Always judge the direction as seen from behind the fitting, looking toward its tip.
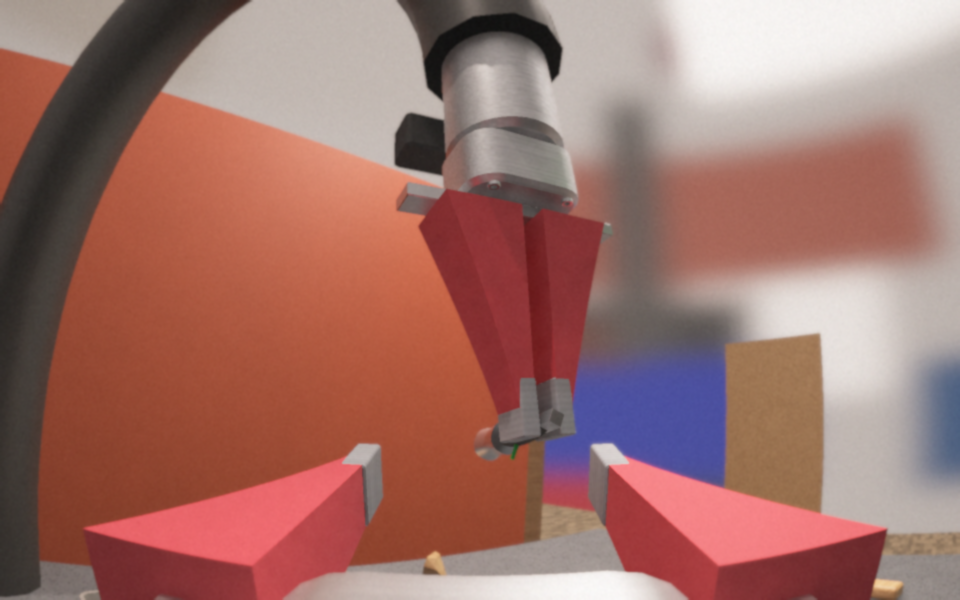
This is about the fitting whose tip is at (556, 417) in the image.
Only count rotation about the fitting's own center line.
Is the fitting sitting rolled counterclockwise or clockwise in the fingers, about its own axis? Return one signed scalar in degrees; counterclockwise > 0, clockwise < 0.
28
